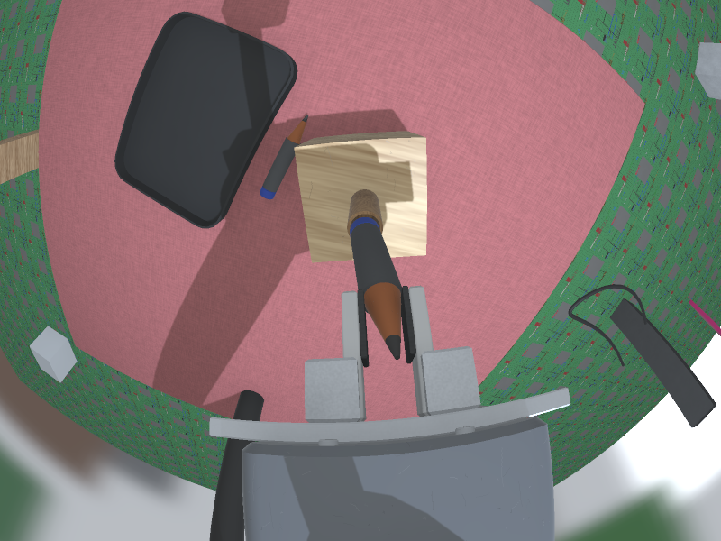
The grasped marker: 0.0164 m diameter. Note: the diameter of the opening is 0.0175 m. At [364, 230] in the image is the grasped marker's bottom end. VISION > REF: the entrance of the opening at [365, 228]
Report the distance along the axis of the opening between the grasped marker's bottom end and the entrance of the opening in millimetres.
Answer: 7 mm
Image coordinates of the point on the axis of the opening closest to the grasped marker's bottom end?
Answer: [365, 233]
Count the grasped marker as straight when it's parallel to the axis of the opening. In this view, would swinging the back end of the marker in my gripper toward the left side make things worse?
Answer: No
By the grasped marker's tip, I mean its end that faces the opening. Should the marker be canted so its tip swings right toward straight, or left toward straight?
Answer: Right
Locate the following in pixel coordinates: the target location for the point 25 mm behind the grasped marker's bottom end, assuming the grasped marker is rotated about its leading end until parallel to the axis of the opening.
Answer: [364, 250]
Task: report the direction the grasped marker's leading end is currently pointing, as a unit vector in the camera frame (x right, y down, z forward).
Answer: [-0.09, -0.50, 0.86]
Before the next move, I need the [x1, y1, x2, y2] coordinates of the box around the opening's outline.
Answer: [349, 213, 380, 242]
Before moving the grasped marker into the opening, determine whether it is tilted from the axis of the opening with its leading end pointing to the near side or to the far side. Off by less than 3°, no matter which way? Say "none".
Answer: none
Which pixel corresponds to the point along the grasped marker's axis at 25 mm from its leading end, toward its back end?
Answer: [369, 250]
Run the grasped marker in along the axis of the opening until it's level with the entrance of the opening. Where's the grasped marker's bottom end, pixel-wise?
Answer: [364, 225]
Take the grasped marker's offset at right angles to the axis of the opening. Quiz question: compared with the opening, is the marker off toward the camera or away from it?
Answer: Toward it
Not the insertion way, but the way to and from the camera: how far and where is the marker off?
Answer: 2 mm too close to the camera
